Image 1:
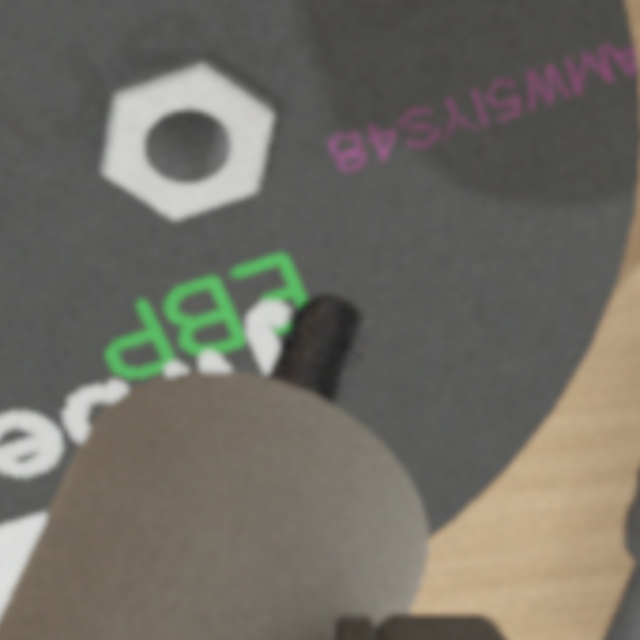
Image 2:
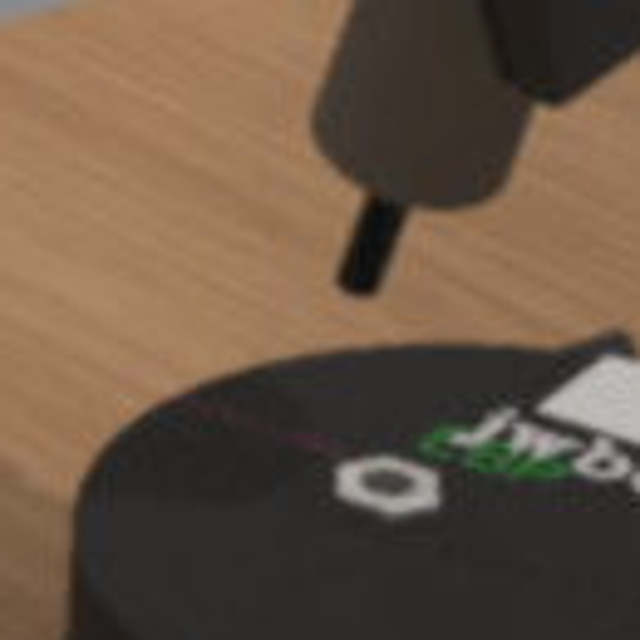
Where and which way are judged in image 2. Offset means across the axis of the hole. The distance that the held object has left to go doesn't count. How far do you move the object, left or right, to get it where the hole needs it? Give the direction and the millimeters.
6 mm right

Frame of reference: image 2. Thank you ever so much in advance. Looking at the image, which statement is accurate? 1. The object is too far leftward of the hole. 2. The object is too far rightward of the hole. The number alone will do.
1

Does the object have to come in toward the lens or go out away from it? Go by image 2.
in

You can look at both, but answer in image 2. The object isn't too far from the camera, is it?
Yes, it is.

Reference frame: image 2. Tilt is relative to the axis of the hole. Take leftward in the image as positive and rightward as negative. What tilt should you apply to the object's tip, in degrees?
-12°

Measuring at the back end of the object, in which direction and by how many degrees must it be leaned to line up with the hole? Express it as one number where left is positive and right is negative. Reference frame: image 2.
+12°

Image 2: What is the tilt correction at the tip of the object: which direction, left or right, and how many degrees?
Right, 12°

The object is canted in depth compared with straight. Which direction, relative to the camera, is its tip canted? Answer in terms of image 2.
Away from the camera

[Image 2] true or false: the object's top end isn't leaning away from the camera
true

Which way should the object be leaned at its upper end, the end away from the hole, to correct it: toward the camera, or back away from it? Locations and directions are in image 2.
Back away from it
